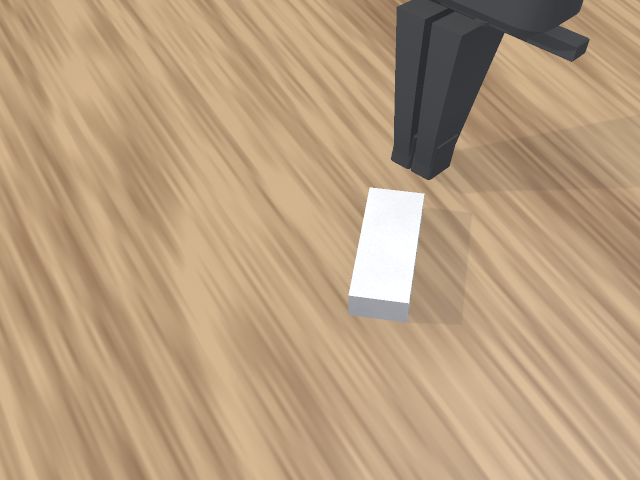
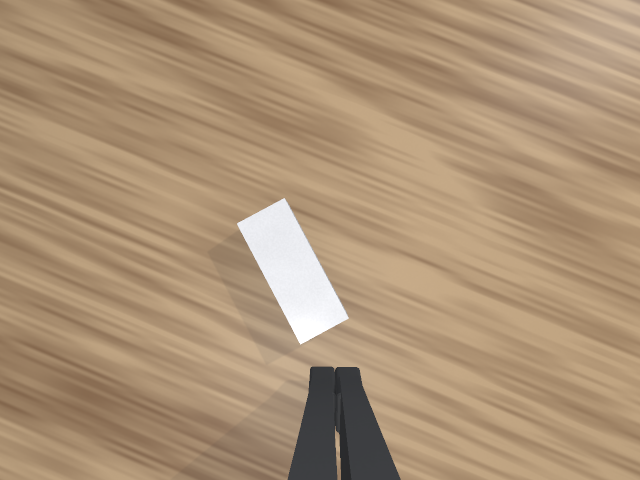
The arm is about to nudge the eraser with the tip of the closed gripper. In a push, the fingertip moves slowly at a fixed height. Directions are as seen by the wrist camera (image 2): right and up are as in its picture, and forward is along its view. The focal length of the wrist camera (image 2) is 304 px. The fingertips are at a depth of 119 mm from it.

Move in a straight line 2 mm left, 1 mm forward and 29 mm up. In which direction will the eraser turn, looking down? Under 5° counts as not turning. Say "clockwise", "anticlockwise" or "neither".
anticlockwise

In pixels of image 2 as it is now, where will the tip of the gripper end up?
(328, 310)

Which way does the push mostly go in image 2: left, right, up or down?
up

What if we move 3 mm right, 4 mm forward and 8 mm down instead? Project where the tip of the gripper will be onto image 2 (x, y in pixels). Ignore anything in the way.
(342, 399)
